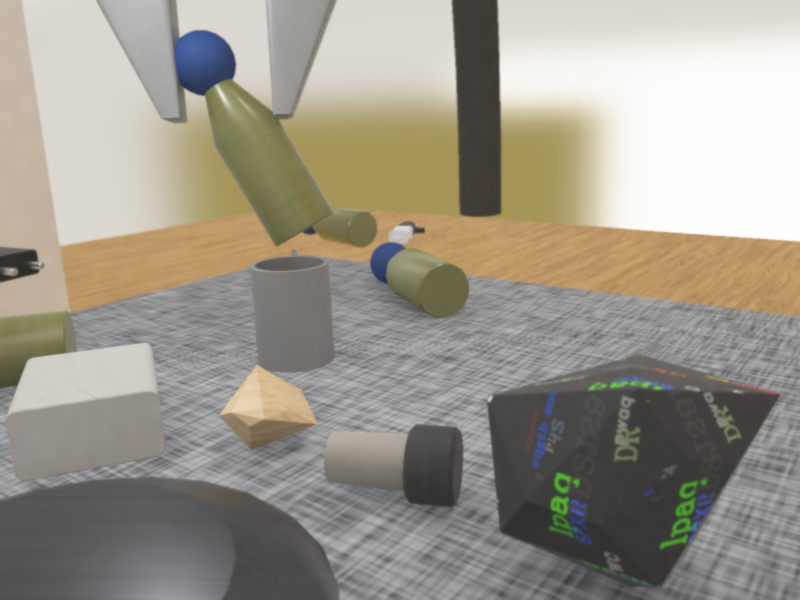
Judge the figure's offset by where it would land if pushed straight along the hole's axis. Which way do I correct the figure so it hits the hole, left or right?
left
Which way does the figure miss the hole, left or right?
right
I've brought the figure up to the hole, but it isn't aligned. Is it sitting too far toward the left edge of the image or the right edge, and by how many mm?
The right edge, 7 mm
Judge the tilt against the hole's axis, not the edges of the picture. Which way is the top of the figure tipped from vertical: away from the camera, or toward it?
away
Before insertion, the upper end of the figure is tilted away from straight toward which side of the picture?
Left
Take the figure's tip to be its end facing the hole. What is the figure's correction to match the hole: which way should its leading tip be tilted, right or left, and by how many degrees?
Left, 28 degrees
